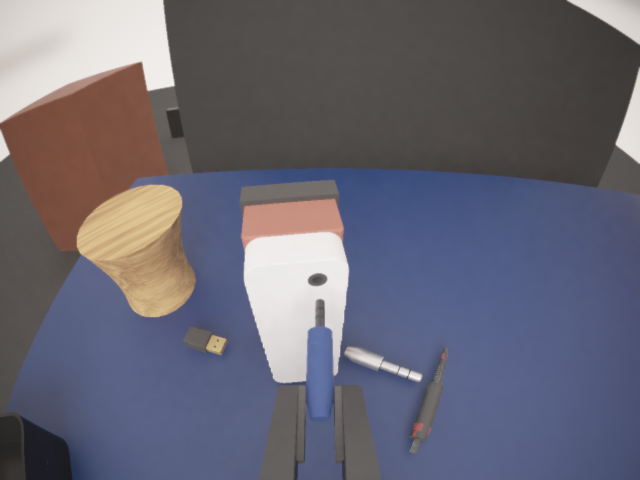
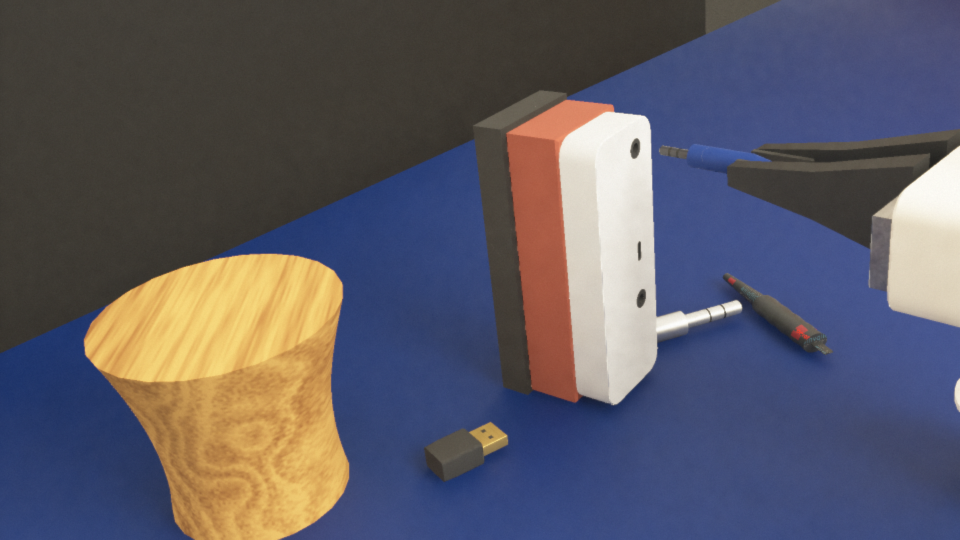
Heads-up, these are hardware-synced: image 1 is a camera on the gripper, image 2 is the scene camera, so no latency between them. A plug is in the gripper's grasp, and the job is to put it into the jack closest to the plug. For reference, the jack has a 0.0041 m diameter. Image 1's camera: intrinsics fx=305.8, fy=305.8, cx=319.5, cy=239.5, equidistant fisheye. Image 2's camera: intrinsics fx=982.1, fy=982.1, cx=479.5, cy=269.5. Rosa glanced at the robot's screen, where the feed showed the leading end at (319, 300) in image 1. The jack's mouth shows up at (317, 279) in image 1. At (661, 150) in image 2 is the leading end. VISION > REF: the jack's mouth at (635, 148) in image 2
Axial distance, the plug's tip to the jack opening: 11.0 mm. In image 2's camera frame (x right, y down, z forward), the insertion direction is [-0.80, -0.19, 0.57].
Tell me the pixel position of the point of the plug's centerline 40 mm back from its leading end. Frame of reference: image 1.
(319, 405)
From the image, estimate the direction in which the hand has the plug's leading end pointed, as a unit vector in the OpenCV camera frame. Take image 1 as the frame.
[0.00, -0.65, 0.76]
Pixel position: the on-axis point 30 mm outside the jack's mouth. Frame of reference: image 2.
(709, 158)
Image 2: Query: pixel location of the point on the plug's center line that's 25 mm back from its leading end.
(719, 160)
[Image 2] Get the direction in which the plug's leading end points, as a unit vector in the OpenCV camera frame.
[-0.71, -0.23, 0.67]
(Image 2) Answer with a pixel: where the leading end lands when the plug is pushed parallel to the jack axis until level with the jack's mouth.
(634, 146)
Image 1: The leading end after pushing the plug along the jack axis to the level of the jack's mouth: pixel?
(316, 278)
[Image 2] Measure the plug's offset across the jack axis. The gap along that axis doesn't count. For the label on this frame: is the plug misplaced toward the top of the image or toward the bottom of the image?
Top
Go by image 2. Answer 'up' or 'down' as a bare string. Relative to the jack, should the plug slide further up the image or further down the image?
down
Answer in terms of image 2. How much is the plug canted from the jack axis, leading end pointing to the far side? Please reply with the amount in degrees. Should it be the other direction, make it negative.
7
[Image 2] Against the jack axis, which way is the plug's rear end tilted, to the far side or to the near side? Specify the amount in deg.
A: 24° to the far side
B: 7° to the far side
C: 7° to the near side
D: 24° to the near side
C
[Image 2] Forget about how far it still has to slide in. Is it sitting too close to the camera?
Yes
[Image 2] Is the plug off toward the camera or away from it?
toward
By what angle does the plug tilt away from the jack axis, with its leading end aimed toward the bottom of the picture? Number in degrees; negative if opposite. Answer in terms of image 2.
-2
